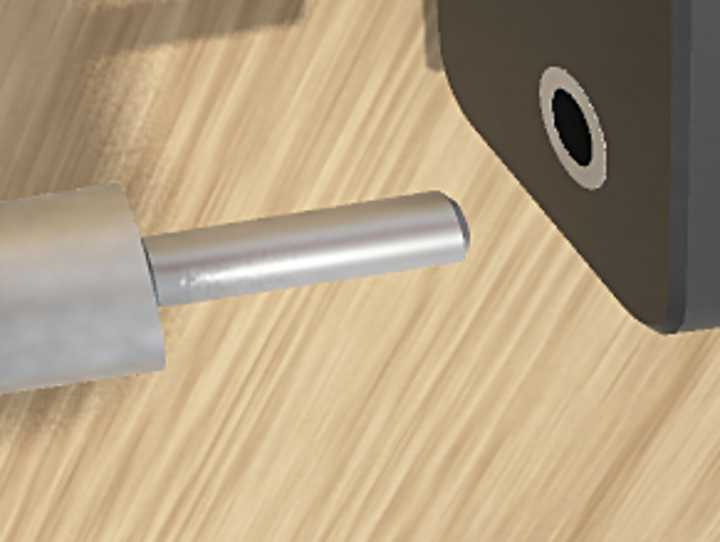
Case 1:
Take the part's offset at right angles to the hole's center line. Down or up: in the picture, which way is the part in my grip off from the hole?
down

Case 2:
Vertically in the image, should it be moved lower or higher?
Higher

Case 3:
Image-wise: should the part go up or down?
Up

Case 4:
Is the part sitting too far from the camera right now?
No
